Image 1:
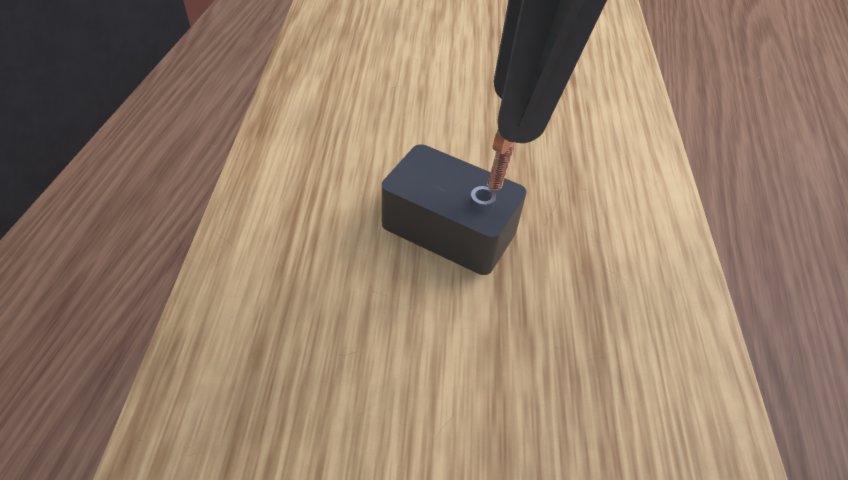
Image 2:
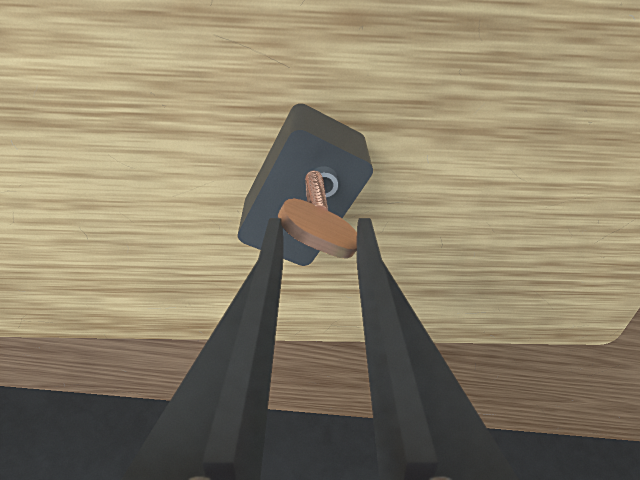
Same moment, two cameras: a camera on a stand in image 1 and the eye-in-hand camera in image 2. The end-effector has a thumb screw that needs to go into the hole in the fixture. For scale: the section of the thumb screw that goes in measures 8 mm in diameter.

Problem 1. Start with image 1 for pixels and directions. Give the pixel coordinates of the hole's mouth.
[483, 195]
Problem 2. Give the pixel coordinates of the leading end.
[494, 185]
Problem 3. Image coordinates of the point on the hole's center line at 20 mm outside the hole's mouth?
[488, 166]
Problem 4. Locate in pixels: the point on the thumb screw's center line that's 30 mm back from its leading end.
[507, 143]
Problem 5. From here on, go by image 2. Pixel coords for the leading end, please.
[314, 178]
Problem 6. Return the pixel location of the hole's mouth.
[323, 185]
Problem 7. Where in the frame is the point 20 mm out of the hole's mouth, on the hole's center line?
[325, 209]
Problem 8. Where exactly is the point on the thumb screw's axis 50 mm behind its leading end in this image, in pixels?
[321, 240]
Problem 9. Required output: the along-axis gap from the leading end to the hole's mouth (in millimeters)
3 mm
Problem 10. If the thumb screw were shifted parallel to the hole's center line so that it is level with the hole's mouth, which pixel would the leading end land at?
[313, 174]
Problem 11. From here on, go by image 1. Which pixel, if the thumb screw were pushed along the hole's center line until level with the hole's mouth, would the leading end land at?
[493, 189]
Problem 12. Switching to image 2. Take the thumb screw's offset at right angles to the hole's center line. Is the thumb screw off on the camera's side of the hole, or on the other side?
the camera's side
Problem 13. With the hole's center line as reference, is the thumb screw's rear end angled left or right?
right
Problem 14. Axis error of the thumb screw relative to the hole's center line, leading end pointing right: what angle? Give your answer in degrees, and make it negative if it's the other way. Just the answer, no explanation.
-3
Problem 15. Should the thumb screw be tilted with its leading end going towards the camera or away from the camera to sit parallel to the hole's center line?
towards
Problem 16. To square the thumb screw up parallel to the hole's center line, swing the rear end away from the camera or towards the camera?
away
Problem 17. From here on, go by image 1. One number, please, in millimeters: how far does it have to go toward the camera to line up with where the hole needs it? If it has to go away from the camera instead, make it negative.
+5 mm
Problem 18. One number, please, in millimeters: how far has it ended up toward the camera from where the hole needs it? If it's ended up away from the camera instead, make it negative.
-5 mm
